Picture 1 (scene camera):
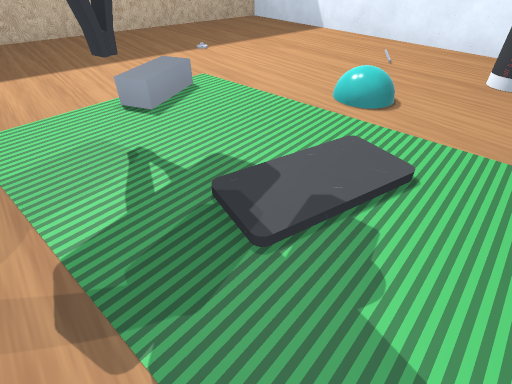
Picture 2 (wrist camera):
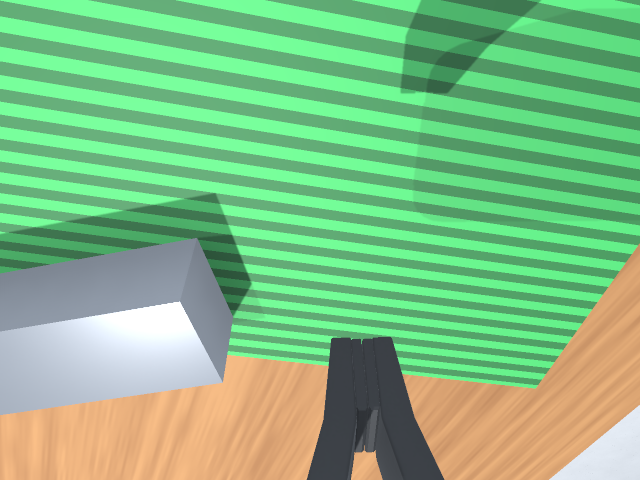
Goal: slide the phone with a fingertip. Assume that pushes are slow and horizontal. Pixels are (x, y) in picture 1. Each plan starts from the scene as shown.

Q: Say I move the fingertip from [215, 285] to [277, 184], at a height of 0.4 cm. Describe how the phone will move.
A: It slides, and turns clockwise by about 10° (seen from above).

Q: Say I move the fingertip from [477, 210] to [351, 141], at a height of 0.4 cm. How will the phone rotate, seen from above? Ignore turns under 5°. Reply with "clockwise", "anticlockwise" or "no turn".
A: anticlockwise

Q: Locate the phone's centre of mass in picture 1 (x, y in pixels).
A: [316, 179]

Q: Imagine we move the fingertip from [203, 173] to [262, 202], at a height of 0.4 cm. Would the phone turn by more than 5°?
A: Yes

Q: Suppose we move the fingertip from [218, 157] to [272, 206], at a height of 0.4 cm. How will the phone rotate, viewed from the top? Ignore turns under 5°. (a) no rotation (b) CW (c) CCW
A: c

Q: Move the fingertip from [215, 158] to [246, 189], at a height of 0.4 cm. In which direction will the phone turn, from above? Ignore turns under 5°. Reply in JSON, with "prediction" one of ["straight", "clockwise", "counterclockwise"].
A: {"prediction": "counterclockwise"}

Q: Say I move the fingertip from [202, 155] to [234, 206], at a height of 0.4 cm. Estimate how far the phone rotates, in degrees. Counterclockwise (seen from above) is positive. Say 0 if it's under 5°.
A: 22

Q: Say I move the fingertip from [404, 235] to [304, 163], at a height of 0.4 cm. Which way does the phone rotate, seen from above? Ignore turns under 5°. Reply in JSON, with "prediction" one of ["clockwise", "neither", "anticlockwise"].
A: {"prediction": "anticlockwise"}
